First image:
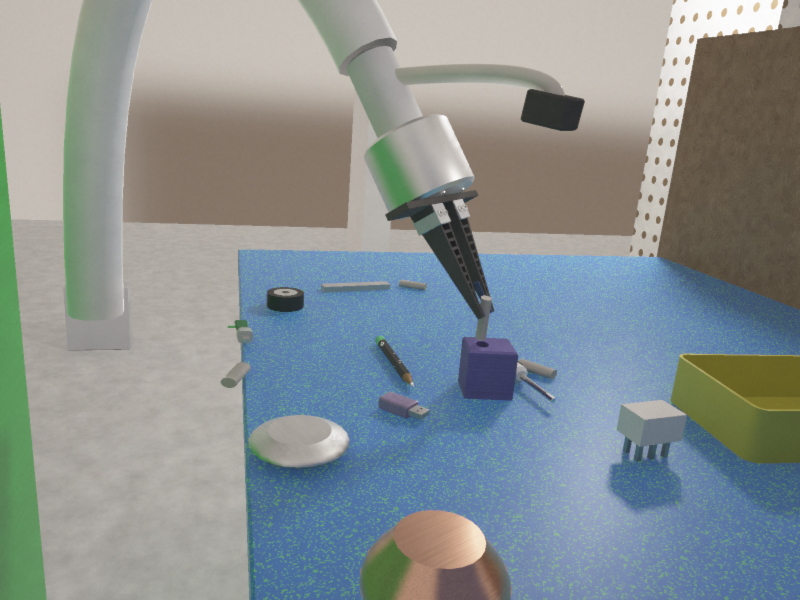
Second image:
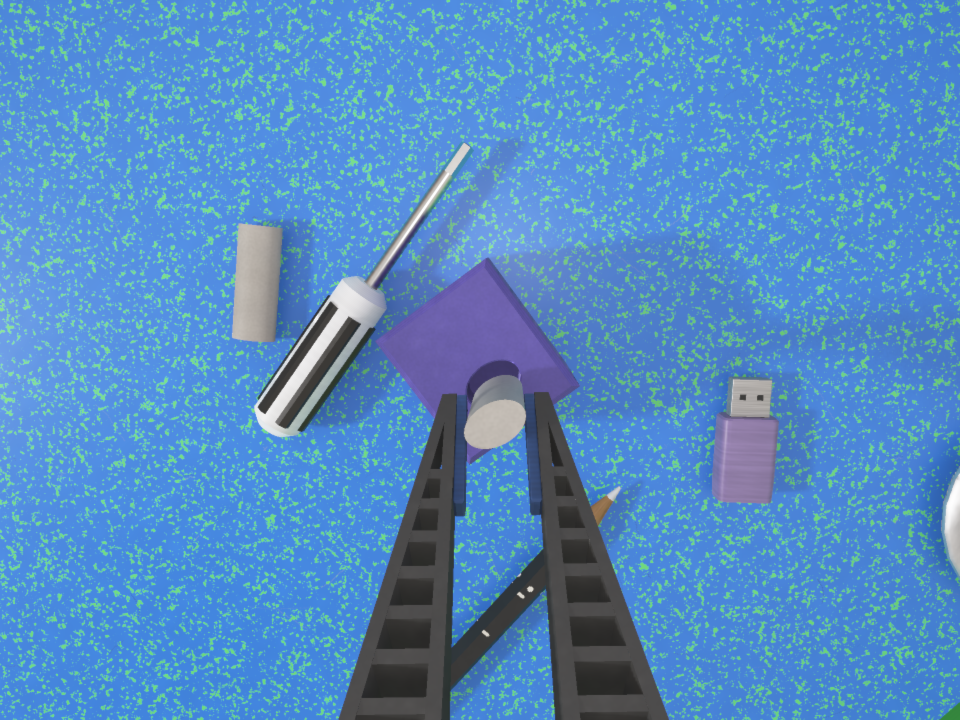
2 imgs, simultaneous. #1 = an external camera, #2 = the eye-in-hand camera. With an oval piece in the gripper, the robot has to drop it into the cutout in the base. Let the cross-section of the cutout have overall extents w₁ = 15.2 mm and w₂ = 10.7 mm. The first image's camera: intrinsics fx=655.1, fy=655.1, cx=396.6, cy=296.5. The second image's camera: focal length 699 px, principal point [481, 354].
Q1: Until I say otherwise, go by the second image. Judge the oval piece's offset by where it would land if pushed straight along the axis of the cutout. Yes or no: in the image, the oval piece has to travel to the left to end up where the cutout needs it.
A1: Yes
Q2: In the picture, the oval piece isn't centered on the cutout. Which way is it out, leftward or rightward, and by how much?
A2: Rightward, 1 mm
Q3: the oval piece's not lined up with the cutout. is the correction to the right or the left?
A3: to the left
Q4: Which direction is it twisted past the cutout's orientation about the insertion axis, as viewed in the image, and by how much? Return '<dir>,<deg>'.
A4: clockwise,7
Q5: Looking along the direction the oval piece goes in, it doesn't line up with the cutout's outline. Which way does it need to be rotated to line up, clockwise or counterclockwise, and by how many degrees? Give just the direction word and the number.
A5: counterclockwise 7
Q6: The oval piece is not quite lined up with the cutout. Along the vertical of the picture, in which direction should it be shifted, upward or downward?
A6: Upward
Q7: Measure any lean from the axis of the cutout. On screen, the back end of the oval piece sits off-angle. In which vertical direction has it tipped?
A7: Up
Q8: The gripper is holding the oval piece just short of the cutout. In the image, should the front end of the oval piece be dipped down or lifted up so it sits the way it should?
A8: up
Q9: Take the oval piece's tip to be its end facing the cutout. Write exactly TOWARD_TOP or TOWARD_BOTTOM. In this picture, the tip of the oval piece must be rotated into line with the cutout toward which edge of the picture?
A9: TOWARD_TOP
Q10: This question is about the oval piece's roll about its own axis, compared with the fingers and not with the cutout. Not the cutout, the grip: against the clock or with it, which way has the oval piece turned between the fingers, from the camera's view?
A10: against
